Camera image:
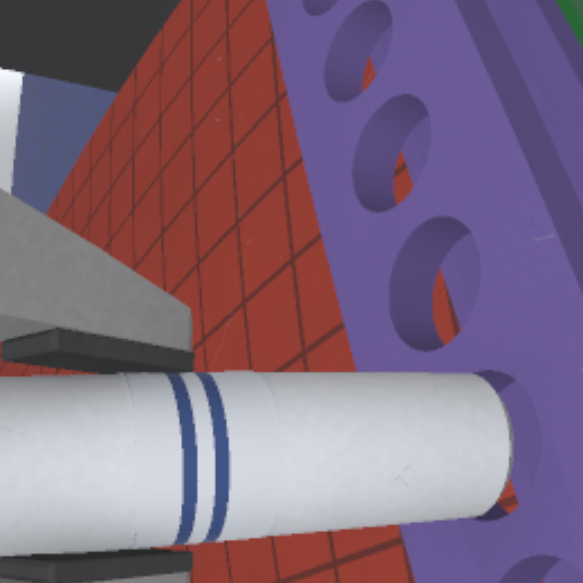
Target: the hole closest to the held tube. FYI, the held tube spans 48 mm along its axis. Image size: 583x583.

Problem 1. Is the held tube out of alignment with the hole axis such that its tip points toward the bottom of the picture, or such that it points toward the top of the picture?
up
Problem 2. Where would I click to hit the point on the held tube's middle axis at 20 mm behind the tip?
[291, 452]
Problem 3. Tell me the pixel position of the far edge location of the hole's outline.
[434, 443]
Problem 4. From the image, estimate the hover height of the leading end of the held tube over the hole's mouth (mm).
1.4
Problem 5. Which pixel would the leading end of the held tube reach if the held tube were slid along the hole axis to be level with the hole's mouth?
[485, 445]
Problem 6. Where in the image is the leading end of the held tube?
[475, 444]
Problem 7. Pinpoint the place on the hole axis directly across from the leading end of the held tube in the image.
[474, 445]
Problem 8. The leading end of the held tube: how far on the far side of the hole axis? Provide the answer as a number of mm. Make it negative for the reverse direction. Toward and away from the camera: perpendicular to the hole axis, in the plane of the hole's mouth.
-0.2
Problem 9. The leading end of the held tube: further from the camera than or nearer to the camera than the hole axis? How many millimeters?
0.2 mm nearer
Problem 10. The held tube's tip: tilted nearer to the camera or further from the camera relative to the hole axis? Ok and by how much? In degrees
10° nearer
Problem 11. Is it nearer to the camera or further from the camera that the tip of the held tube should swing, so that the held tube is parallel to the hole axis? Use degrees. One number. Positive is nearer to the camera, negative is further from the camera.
-10
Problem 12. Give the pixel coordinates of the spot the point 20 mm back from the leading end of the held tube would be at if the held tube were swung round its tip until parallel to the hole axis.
[310, 437]
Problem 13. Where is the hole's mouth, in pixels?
[484, 445]
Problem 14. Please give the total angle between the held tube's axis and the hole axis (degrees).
11
